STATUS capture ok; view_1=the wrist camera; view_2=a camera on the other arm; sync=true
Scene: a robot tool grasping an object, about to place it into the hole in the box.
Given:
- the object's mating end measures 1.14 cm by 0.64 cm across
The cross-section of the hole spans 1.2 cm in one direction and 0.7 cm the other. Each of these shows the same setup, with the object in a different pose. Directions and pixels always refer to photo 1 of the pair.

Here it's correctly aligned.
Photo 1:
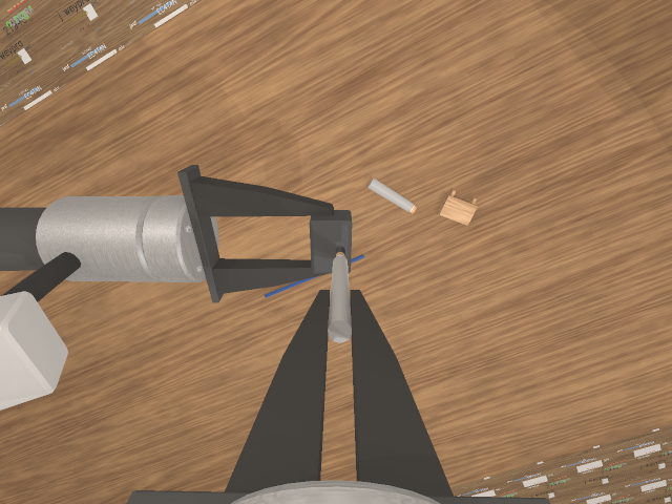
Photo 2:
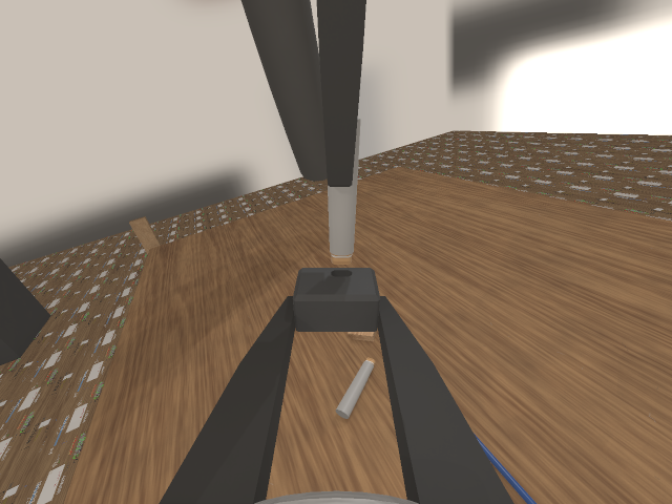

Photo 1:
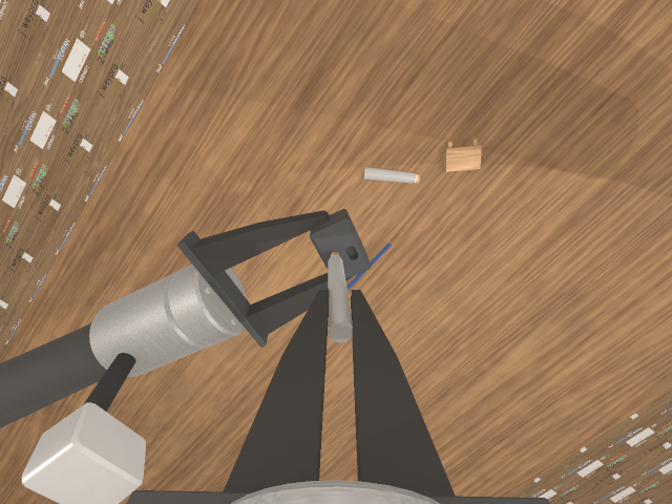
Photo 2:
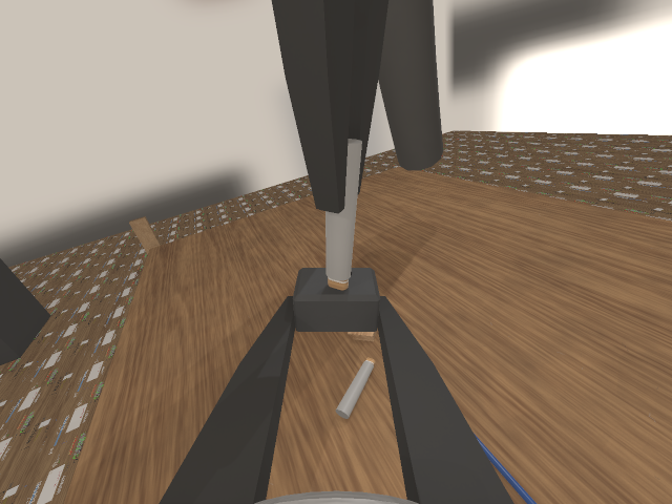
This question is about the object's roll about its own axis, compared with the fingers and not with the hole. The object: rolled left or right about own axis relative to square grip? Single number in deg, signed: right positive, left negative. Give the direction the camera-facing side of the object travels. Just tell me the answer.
0

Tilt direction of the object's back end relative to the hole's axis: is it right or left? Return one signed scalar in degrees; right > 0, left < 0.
-1

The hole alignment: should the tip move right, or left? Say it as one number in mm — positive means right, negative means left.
13.0
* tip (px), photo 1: (334, 258)
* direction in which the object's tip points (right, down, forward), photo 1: [-0.05, -0.49, 0.87]
